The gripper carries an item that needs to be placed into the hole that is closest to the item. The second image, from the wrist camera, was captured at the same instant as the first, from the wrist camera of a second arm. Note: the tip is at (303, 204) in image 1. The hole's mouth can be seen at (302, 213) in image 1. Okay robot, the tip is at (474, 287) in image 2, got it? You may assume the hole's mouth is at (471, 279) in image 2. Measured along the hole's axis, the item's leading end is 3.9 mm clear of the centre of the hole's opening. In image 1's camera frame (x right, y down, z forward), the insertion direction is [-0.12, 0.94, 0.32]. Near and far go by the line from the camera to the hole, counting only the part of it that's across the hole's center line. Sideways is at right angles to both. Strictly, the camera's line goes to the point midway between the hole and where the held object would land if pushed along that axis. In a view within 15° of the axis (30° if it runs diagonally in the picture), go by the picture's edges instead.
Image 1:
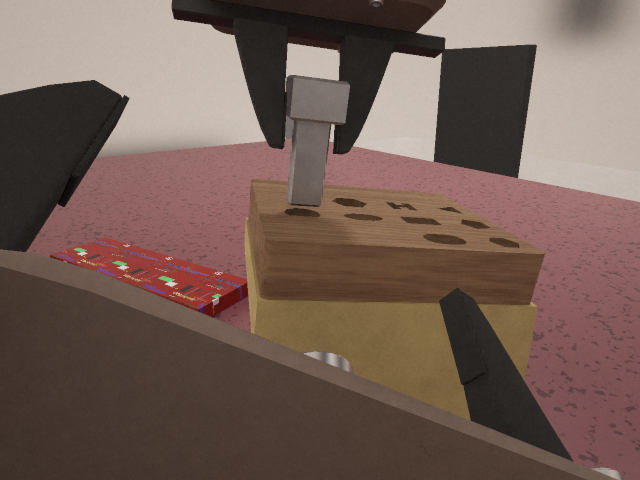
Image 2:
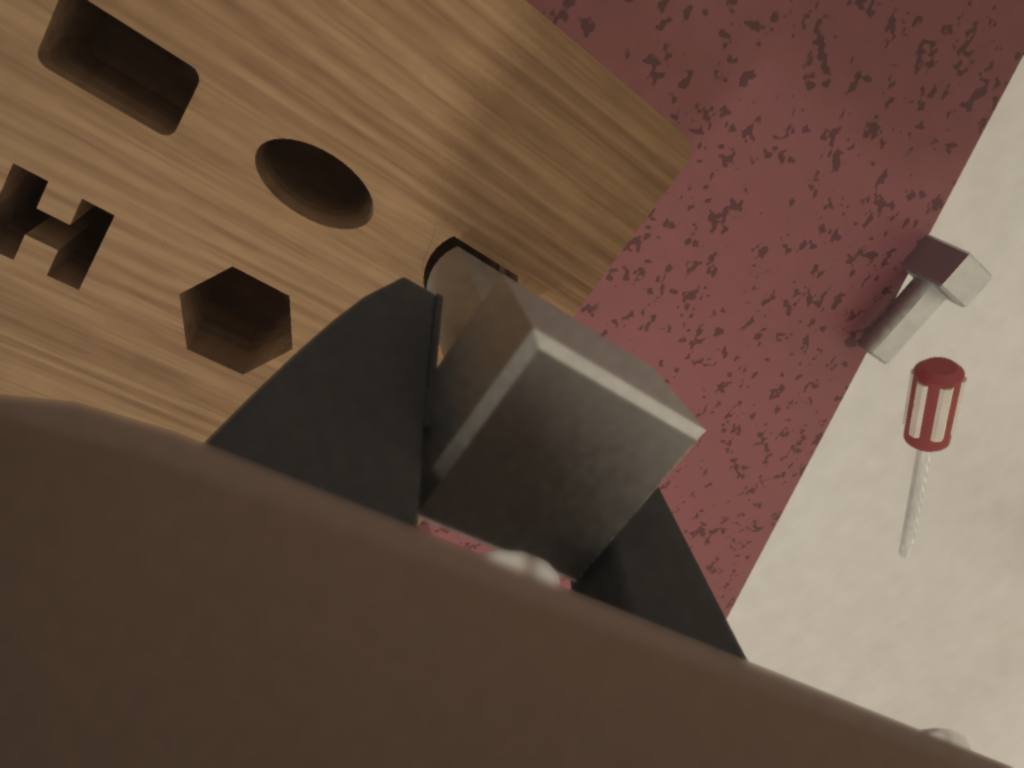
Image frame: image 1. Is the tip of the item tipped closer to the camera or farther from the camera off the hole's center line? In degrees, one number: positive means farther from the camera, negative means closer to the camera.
0.0
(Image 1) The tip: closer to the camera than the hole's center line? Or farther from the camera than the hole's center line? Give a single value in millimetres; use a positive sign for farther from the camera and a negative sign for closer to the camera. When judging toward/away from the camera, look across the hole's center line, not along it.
0.0
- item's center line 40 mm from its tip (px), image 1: (314, 102)
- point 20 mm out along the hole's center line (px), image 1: (308, 164)
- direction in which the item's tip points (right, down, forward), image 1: [-0.12, 0.94, 0.32]
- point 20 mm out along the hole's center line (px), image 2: (494, 330)
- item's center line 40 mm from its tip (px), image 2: (536, 425)
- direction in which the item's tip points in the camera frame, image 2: [-0.21, -0.47, 0.86]
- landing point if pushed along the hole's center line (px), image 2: (471, 279)
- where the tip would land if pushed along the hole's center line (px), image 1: (302, 213)
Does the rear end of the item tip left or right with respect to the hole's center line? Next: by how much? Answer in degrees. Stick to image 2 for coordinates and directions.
right, 0.1°
